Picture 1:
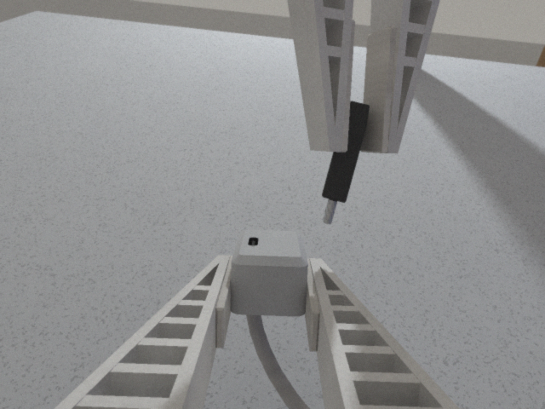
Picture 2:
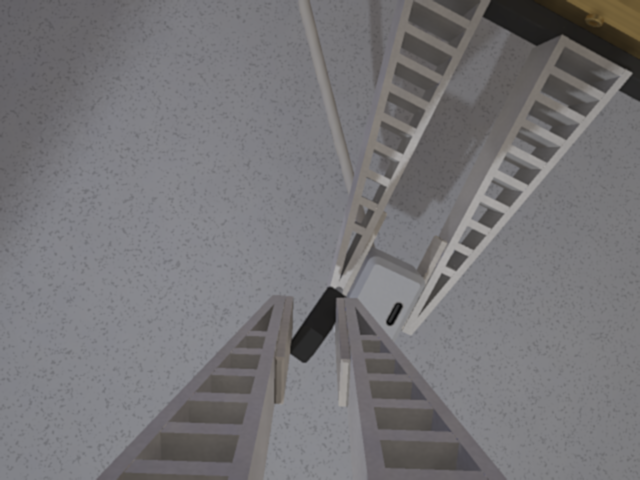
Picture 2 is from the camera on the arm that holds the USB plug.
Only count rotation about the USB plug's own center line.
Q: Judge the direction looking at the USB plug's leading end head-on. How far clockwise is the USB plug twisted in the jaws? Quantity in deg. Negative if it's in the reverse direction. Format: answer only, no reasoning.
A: -30
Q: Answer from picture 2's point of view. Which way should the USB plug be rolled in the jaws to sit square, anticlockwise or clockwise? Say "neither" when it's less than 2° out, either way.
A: anticlockwise
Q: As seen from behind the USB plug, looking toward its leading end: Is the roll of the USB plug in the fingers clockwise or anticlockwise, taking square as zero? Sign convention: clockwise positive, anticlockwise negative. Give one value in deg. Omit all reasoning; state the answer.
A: 30
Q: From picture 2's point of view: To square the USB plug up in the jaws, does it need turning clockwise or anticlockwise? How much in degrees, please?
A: anticlockwise, 30°
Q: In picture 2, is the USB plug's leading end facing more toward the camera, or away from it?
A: away
